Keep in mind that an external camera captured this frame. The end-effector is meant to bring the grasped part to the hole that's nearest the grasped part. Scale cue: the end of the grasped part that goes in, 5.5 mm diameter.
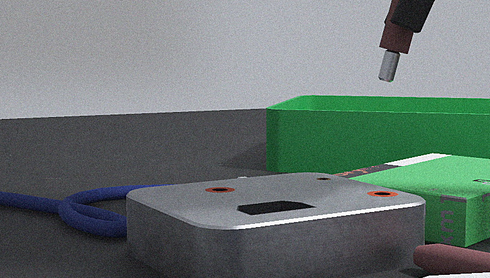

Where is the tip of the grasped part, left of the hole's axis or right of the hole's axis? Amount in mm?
0 mm
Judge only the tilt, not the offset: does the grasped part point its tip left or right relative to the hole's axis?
Left
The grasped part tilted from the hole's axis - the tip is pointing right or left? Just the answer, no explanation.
Left
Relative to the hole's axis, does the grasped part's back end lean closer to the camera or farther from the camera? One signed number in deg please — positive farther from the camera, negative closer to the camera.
2.5
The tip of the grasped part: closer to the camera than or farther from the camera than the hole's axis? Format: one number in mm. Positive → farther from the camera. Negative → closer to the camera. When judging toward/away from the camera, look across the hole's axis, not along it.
0
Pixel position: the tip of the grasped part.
(385, 81)
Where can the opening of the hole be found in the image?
(382, 193)
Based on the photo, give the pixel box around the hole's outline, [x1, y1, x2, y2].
[374, 192, 390, 195]
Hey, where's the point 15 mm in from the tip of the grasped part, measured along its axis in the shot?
(396, 39)
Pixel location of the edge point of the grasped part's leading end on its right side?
(390, 82)
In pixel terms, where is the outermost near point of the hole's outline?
(382, 195)
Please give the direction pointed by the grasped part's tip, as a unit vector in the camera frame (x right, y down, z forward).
[-0.25, 0.96, 0.13]
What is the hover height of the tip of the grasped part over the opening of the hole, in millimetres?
40 mm
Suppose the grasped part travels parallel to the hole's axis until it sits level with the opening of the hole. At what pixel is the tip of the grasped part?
(382, 193)
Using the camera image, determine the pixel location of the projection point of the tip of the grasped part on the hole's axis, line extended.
(384, 81)
